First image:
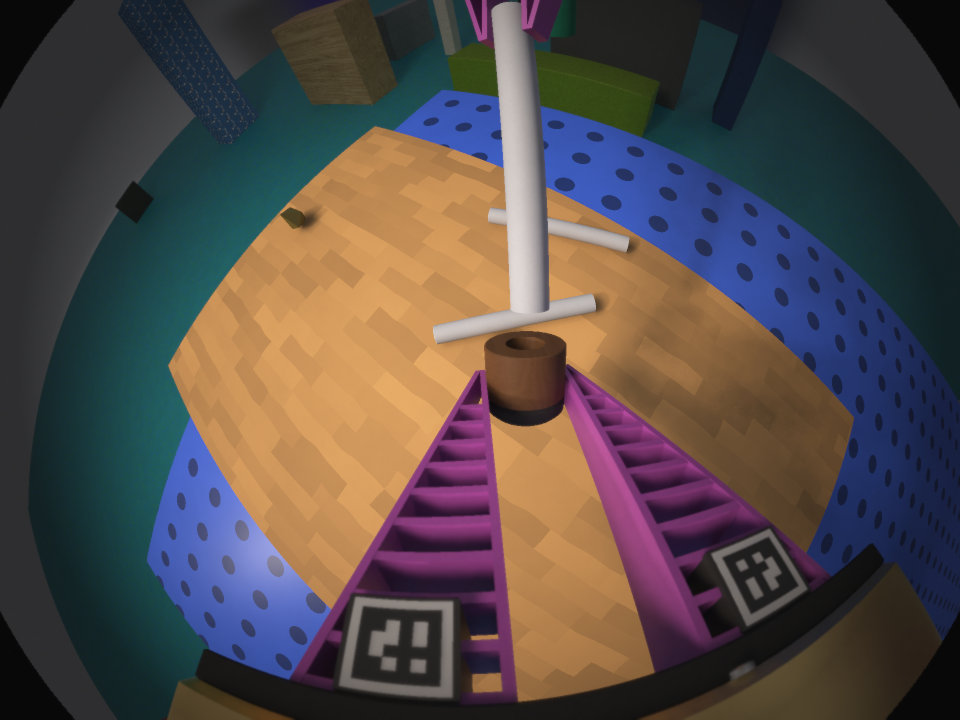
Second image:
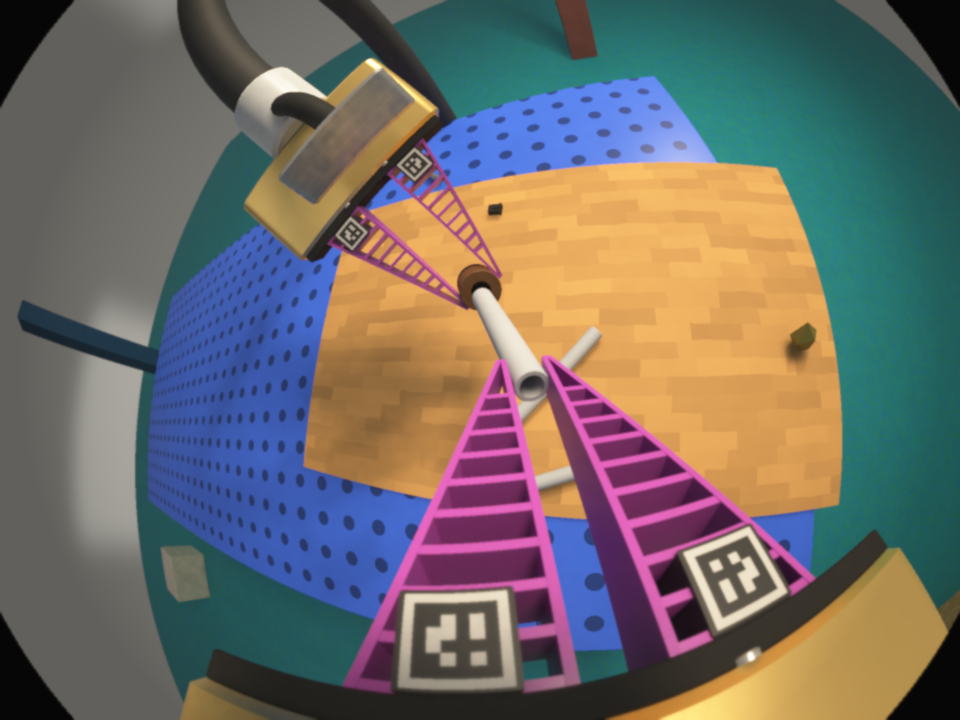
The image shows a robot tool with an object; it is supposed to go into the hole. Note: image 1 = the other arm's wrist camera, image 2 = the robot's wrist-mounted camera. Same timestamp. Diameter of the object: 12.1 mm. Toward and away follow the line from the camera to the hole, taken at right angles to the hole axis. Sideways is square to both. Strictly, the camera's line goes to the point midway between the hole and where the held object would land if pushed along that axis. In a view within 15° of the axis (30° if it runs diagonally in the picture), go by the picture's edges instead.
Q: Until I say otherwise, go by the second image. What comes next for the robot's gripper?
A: Move the object 1.5 mm right and 0.5 mm toward the camera. Then push it straight in.
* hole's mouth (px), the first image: (525,343)
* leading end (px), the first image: (529,308)
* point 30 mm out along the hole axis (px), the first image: (522,247)
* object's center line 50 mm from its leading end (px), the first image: (523,146)
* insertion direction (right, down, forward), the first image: [0.06, 0.93, 0.37]
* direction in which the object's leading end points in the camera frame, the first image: [0.06, 0.93, 0.37]
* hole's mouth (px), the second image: (481,291)
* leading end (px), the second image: (482,298)
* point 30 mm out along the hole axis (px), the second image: (489,305)
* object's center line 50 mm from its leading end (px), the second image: (499,328)
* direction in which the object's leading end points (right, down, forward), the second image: [-0.15, -0.45, 0.88]
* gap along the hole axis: 11.1 mm
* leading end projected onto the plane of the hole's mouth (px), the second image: (479,293)
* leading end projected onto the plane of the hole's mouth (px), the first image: (530,342)
